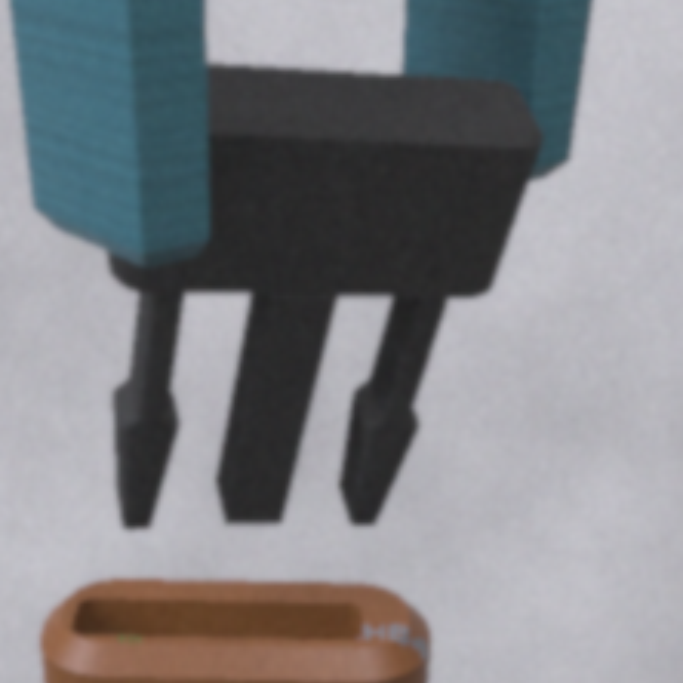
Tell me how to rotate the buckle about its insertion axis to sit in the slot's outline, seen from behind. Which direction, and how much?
Clockwise, 14 degrees
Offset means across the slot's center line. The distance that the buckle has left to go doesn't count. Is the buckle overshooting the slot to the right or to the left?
right
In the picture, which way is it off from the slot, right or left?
right
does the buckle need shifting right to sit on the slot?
no
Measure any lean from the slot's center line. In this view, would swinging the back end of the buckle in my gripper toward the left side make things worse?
No
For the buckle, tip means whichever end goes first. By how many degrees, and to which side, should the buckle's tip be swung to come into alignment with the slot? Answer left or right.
9 degrees, right
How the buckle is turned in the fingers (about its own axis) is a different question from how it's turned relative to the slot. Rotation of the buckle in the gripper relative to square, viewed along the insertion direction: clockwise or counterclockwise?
Clockwise
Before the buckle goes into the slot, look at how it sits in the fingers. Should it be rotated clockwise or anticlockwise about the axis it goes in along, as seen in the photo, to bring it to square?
It should be rotated anticlockwise.
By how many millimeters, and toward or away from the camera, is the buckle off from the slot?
1.6 mm away from the camera.
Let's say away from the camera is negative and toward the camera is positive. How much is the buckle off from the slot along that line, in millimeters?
-1.6 mm
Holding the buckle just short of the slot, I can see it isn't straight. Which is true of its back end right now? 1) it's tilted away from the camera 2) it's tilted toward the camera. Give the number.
2
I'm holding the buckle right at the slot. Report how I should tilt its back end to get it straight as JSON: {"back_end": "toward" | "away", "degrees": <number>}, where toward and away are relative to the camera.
{"back_end": "away", "degrees": 18}
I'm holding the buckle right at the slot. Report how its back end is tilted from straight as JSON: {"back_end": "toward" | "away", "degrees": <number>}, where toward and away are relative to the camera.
{"back_end": "toward", "degrees": 18}
